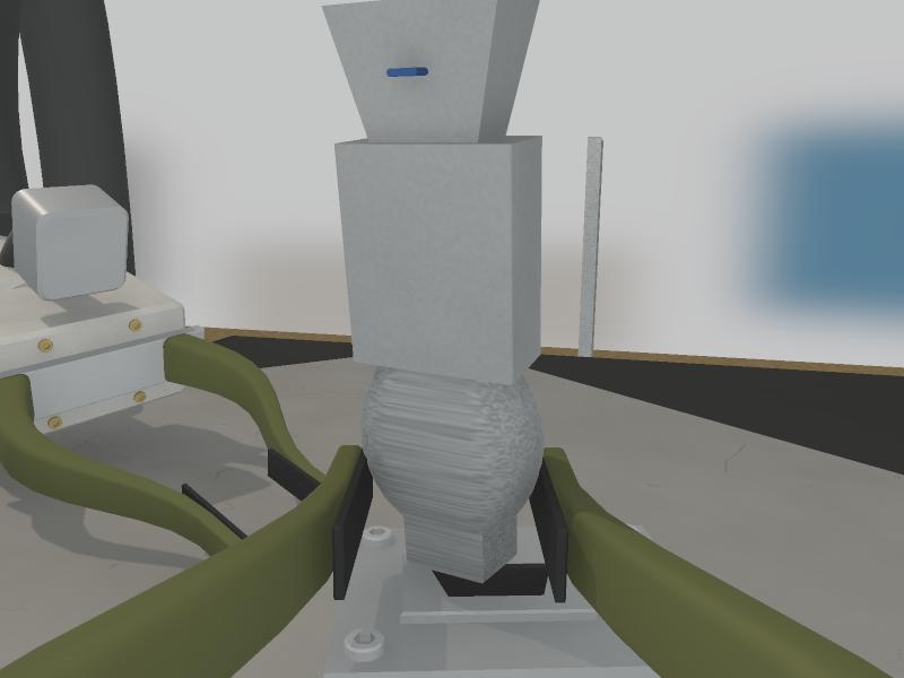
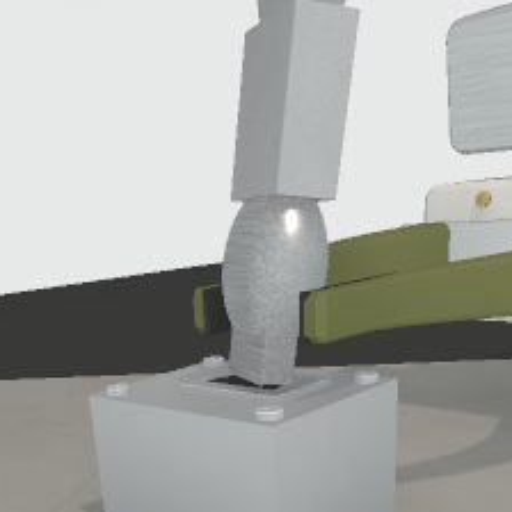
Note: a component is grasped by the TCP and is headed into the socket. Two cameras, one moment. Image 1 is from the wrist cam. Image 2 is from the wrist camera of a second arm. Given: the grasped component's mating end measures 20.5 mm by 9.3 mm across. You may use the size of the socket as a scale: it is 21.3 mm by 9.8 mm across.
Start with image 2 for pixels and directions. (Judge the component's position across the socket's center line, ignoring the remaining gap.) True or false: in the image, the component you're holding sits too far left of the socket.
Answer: False
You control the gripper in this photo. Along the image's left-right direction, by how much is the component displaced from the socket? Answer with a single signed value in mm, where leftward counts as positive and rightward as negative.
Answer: -2.1 mm
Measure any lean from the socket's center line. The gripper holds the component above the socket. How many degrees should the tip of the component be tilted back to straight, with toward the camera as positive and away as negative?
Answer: -5°
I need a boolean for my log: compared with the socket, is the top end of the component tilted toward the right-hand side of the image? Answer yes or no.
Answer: yes
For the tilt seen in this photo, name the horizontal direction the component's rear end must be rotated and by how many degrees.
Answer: Left, 9°
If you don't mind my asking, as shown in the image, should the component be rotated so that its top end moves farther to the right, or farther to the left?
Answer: Its top end should move 9° farther to the left.
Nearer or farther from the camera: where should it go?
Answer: farther
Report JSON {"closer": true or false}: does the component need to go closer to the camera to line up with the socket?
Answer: {"closer": false}
